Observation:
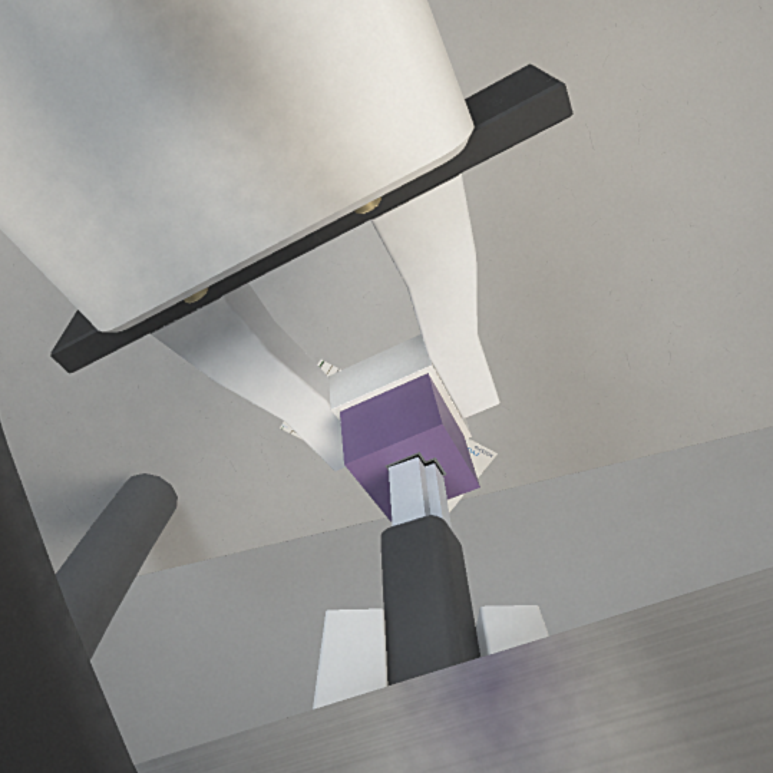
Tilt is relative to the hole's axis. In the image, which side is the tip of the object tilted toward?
Right
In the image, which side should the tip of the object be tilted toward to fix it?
Left
